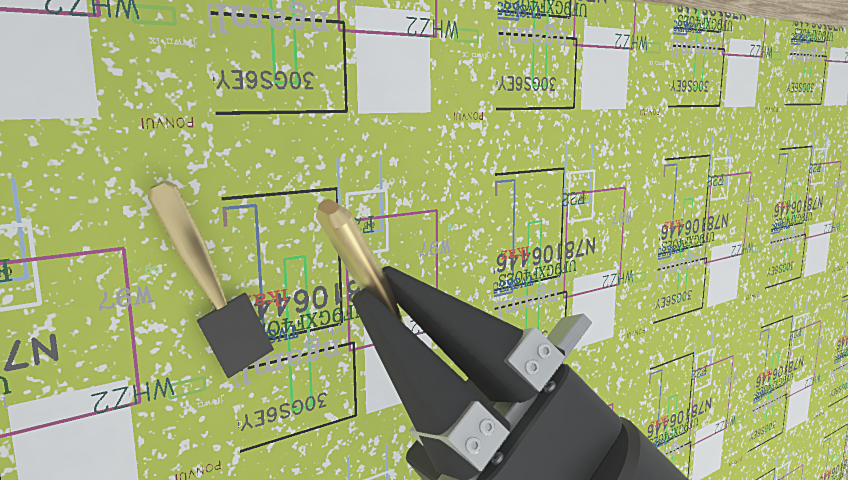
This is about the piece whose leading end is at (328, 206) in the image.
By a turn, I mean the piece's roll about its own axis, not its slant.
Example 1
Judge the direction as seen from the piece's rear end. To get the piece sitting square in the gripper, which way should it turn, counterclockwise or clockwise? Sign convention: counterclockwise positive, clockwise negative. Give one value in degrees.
-5
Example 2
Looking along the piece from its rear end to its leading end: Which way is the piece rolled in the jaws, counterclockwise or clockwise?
Counterclockwise
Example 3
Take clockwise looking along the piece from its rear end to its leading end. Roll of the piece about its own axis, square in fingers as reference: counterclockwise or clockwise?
Counterclockwise
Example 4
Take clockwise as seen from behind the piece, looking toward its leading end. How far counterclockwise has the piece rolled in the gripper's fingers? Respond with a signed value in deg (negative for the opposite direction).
5
